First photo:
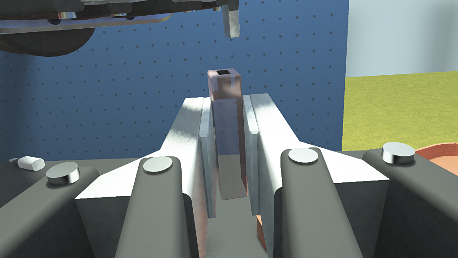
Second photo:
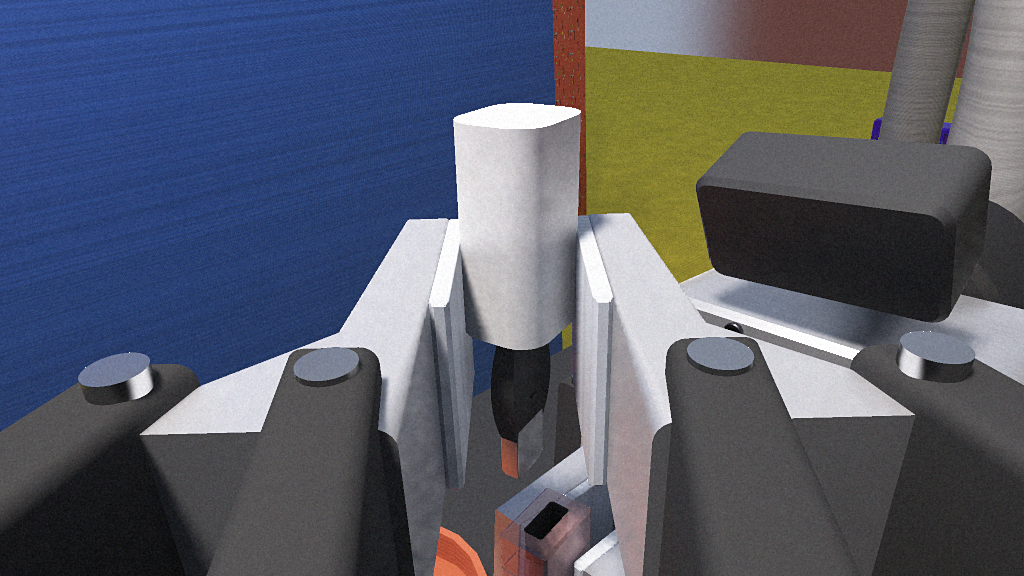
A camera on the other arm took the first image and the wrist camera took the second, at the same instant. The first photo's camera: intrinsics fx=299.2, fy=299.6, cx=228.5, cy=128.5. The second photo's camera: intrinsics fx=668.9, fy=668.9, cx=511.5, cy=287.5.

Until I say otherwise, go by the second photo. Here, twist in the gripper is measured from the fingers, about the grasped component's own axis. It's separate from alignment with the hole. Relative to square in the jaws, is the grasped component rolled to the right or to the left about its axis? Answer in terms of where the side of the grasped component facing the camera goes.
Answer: Left

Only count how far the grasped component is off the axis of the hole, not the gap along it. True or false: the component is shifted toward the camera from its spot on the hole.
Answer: False

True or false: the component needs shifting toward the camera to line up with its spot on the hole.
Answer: True

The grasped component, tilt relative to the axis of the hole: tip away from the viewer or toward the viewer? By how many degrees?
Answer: 0°

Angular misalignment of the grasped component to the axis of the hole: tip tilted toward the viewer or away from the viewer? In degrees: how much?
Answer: 0°

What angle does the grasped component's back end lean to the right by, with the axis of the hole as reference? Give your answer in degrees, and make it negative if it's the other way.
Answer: +1

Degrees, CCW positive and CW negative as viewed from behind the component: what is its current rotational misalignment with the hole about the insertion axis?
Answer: 6°

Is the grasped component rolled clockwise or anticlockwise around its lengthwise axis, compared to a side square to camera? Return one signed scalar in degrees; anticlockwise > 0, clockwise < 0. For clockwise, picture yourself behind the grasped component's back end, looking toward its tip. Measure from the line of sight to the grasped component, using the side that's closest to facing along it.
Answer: -31
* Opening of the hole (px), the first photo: (223, 72)
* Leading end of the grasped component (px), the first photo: (232, 36)
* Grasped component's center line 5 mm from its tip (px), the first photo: (230, 17)
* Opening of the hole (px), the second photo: (546, 519)
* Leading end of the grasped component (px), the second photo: (522, 464)
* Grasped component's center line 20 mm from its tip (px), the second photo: (521, 340)
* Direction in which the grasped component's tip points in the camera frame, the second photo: [0.02, 0.90, 0.43]
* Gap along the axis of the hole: 9.2 mm
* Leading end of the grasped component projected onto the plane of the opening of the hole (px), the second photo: (524, 514)
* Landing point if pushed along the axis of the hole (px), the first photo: (234, 70)
